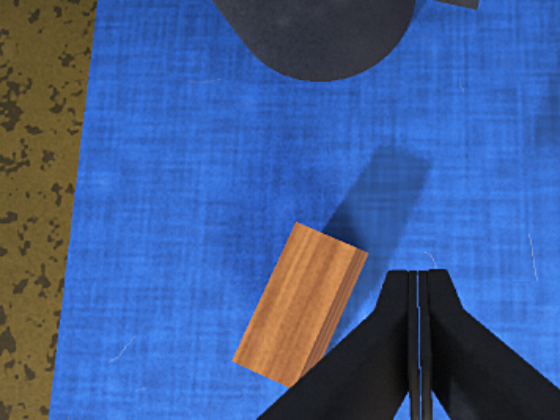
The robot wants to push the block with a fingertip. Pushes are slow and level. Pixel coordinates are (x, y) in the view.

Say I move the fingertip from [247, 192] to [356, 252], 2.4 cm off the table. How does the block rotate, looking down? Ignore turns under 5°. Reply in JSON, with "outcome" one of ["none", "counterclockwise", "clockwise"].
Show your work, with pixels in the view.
In the view, it goes mostly right.
The center of mass is at [308, 300]. Projected to the push's height, it's at [303, 301].
The push's line passes above the center of mass.
Pushing right, above the center of mass, turns it clockwise.
Answer: {"outcome": "clockwise"}
